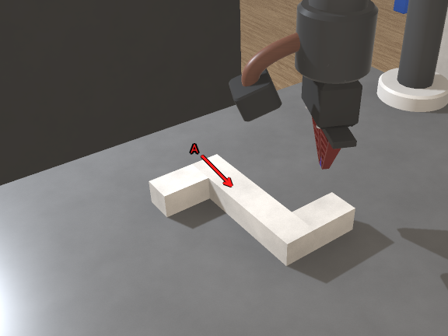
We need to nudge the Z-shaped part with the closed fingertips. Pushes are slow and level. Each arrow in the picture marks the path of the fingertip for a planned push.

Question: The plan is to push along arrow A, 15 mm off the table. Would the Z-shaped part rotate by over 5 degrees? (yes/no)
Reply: no
